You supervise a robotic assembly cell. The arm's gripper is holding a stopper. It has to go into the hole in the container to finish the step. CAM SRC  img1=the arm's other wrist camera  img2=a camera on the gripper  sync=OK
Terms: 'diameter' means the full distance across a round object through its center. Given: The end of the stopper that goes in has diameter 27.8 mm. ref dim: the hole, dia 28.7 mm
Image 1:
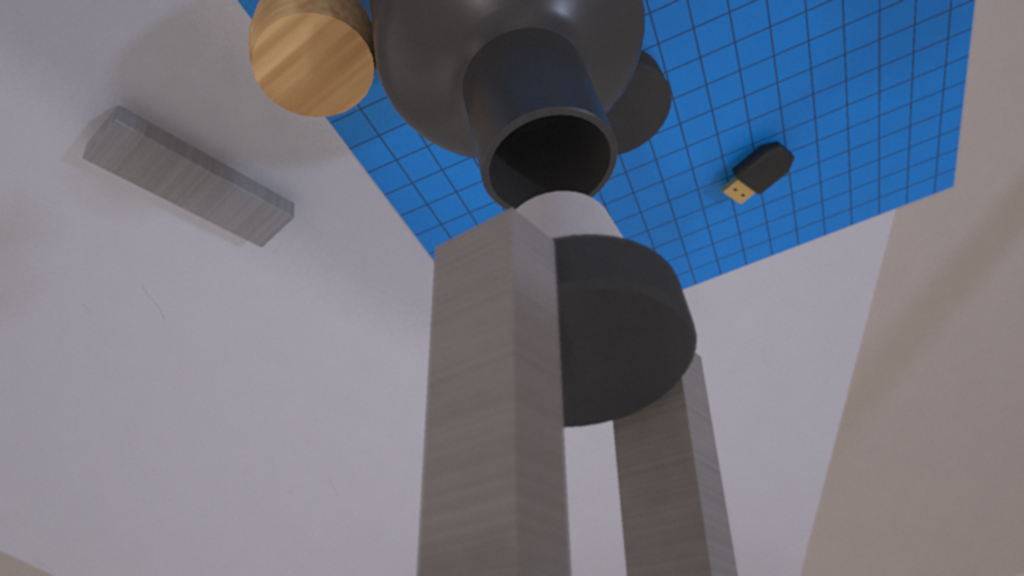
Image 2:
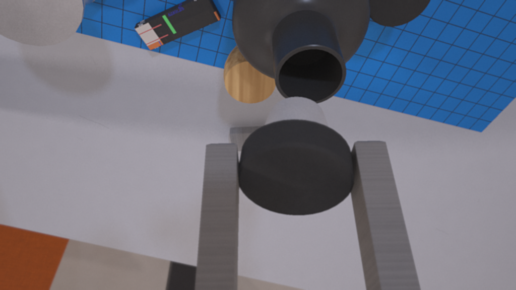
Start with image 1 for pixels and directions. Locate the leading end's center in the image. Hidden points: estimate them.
(557, 234)

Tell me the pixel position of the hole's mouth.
(550, 166)

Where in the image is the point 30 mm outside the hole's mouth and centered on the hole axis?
(580, 260)

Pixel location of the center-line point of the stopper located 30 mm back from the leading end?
(580, 351)

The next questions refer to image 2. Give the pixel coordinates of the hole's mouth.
(310, 77)

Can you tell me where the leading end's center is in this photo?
(296, 118)

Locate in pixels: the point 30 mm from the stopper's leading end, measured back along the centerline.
(294, 177)

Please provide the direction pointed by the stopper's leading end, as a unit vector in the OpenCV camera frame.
[0.09, -0.72, 0.68]

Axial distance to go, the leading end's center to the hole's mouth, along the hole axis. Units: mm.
28.8 mm

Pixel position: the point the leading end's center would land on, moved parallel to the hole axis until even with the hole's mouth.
(291, 76)

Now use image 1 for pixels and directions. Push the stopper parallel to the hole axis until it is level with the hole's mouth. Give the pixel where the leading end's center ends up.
(529, 144)

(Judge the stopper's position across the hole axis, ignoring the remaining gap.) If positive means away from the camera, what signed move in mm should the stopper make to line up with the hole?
+8.1 mm

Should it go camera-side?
No.

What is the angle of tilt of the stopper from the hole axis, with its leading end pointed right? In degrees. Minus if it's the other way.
+4

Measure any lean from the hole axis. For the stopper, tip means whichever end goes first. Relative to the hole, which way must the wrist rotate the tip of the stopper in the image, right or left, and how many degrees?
Left, 4 degrees

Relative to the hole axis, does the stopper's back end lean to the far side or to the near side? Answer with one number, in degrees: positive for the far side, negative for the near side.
-4
